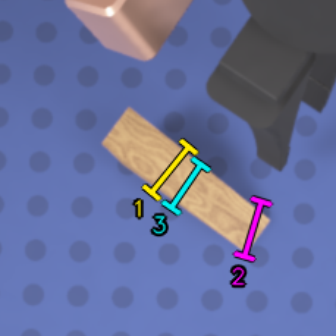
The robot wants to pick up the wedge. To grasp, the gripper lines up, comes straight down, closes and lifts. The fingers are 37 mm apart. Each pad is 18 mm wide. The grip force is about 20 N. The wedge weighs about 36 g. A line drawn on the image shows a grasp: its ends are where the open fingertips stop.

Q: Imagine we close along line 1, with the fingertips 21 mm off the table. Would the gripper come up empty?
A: No.
